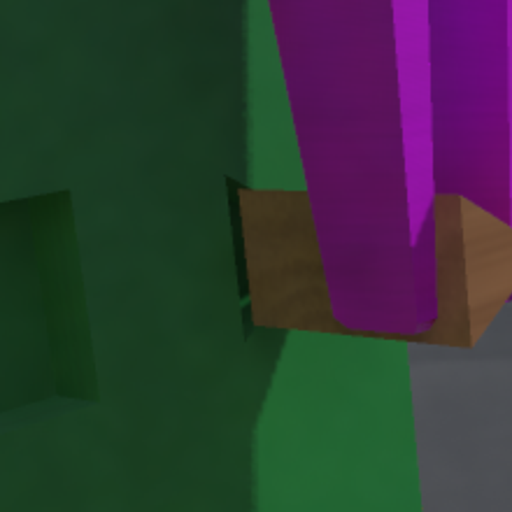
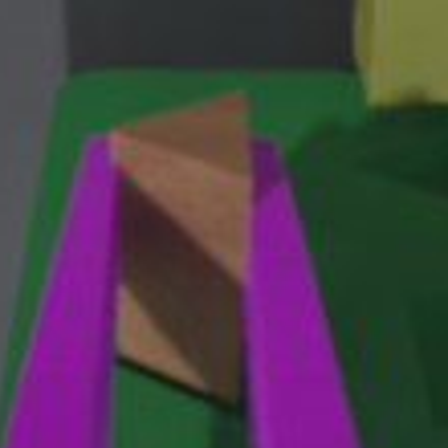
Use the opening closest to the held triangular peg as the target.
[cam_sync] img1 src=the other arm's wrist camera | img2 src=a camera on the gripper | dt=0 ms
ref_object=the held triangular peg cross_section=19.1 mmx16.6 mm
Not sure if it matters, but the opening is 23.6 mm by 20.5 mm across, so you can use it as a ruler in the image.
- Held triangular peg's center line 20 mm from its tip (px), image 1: [380, 257]
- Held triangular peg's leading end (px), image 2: [196, 353]
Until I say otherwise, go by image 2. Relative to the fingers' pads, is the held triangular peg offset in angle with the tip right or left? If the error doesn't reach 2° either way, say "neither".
neither
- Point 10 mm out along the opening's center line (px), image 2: [195, 309]
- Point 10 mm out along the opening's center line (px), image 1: [320, 253]
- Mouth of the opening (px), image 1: [269, 250]
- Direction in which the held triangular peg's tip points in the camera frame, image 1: [-0.76, -0.10, 0.64]
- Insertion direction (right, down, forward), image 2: [-0.02, 0.83, 0.56]
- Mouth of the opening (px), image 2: [194, 358]
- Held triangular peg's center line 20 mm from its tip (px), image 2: [198, 249]
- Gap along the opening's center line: 0.11 cm
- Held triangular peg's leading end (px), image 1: [274, 250]
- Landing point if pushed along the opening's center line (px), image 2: [196, 358]
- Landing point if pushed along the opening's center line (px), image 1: [268, 250]
